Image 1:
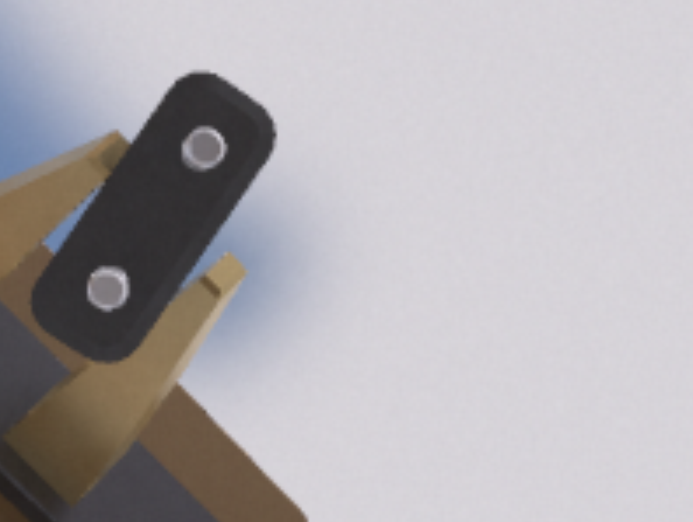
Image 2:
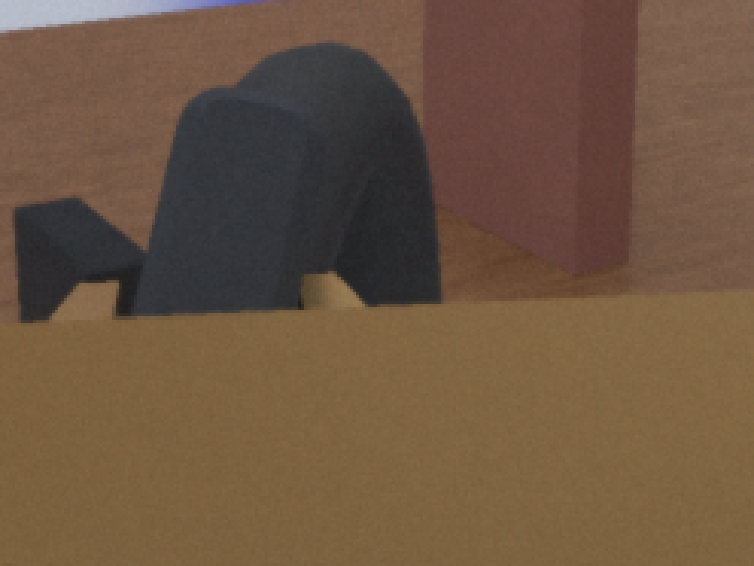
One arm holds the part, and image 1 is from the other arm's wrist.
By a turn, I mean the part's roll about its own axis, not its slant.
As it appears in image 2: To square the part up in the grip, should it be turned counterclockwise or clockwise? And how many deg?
Counterclockwise, 13°
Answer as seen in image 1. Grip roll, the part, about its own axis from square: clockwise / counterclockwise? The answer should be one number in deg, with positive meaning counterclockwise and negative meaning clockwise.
13
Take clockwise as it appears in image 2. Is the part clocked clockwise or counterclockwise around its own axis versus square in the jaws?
Clockwise
